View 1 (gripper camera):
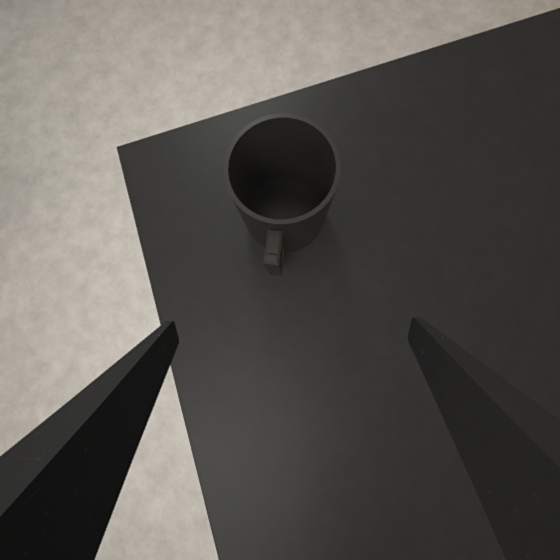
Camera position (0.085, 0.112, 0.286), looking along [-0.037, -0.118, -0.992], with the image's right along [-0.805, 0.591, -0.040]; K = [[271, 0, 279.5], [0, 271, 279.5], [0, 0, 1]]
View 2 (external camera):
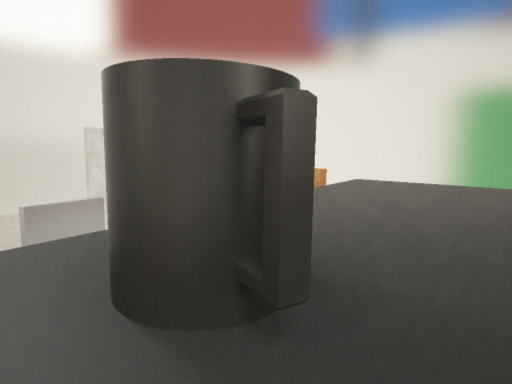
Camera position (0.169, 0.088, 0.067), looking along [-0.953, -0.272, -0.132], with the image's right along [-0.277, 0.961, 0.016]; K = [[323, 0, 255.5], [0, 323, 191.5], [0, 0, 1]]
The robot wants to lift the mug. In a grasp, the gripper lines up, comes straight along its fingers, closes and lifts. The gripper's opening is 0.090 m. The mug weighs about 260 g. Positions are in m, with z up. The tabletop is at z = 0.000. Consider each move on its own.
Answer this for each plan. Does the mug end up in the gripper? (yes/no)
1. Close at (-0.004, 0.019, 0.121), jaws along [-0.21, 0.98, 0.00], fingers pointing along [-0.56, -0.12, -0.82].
no
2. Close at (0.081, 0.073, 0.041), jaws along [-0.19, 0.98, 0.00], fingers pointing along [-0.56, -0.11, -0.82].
no
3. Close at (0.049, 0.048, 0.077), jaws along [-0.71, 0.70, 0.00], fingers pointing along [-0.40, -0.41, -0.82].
yes
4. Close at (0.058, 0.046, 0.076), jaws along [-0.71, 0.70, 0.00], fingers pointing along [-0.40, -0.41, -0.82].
yes
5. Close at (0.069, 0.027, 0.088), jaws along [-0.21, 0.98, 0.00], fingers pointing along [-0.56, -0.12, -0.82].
no
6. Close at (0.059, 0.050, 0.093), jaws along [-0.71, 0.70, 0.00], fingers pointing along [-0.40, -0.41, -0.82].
no
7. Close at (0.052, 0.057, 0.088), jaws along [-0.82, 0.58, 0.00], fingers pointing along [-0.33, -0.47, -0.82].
no
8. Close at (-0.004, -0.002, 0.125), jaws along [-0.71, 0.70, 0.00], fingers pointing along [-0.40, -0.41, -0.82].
no
